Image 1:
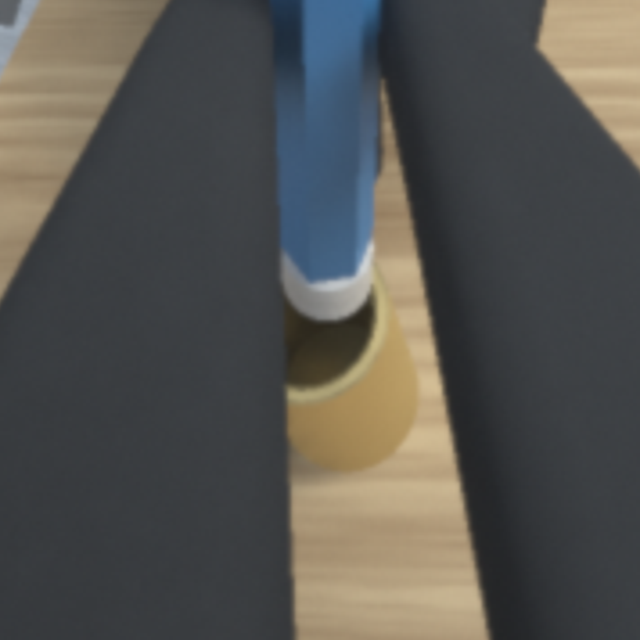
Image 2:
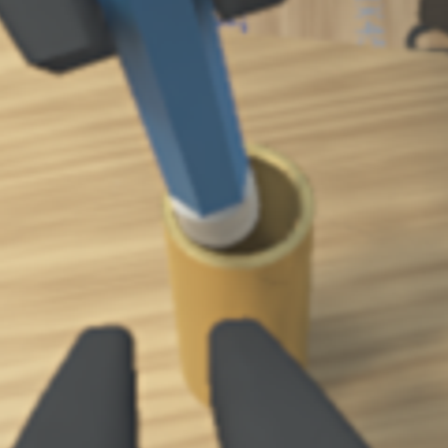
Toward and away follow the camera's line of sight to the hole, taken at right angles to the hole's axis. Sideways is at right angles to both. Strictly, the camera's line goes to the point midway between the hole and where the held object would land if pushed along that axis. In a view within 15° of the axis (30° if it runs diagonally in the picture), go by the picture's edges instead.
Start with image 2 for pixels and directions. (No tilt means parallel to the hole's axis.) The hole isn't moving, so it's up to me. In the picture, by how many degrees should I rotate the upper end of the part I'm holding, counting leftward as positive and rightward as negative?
-5.2°
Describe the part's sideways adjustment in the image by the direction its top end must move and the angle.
Right, 5.2°
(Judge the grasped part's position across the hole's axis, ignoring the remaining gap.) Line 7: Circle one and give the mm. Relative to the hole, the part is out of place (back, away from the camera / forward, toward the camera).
Forward, toward the camera, 3 mm
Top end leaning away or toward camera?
toward
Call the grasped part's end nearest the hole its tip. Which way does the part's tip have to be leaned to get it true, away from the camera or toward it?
Toward
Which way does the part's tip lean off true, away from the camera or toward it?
Away
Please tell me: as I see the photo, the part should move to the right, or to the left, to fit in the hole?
To the right
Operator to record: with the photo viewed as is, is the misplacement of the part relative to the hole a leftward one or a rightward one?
Leftward
